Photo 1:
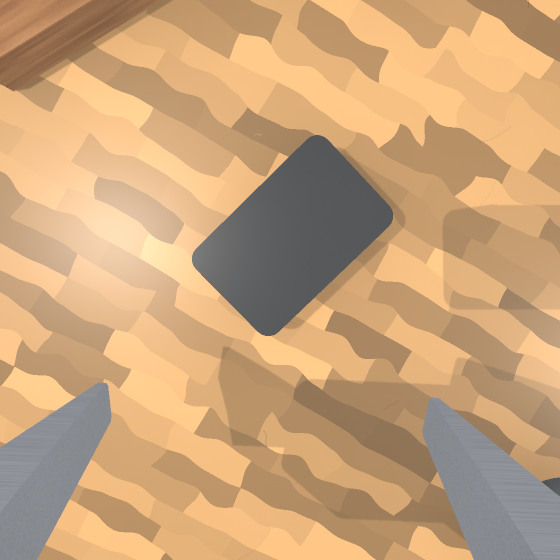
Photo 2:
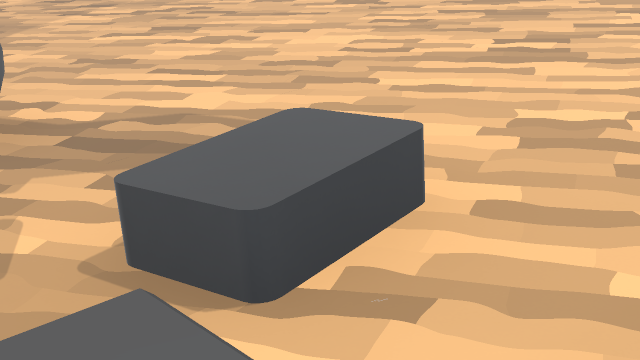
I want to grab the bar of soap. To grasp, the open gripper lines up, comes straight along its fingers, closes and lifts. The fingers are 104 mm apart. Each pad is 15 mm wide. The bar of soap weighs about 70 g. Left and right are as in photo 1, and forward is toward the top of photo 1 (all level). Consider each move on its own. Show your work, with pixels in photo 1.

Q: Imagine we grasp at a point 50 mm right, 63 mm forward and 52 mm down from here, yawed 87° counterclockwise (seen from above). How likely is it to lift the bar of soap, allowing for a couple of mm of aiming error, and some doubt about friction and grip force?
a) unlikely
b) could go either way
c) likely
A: Open fingertips: [367, 338] and [396, 105]
Their height above the table: 13 mm
Way in: clear.
The fingers overlap it by 10 mm from their tips.
They meet a corner or a slope.
That's too steep for friction to hold.
Answer: a

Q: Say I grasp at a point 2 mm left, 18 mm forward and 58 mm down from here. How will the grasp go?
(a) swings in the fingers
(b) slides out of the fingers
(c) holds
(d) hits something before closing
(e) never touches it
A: Open fingertips: [155, 315] and [376, 326]
Their height above the table: 7 mm
Way in: clear.
The fingers overlap it by 16 mm from their tips.
They meet a corner or a slope.
That's too steep for friction to hold.
Answer: b

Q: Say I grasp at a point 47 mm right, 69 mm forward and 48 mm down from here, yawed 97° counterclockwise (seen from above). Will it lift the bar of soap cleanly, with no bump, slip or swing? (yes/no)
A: Open fingertips: [373, 86] and [384, 327]
Their height above the table: 17 mm
Way in: clear.
The fingers overlap it by 7 mm from their tips.
They meet a corner or a slope.
That's too steep for friction to hold.
Answer: no
